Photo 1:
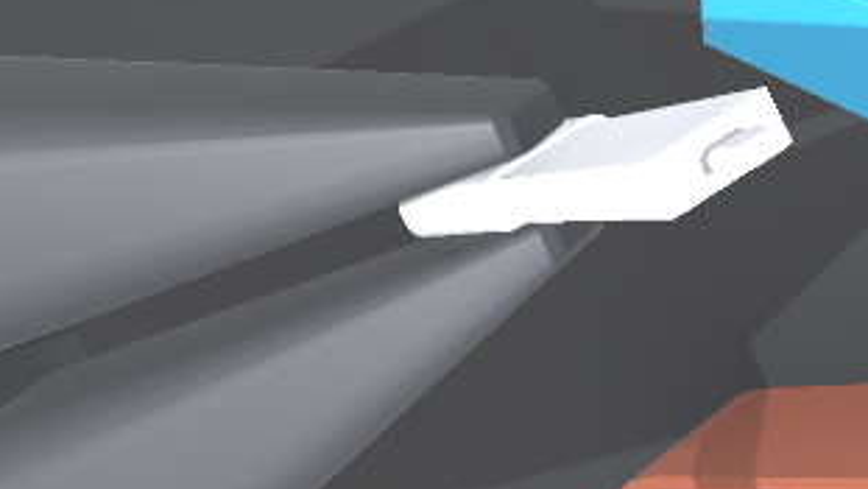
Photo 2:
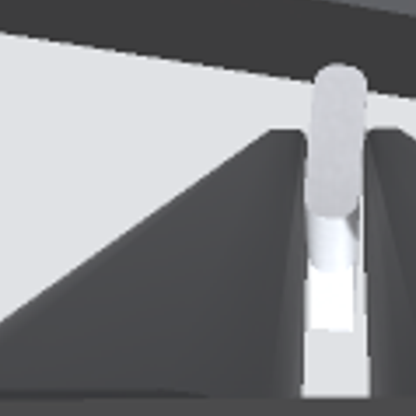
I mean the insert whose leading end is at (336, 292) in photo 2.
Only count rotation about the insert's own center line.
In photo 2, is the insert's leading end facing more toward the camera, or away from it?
Away
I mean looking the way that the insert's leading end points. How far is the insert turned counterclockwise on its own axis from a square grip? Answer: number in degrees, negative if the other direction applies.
-5
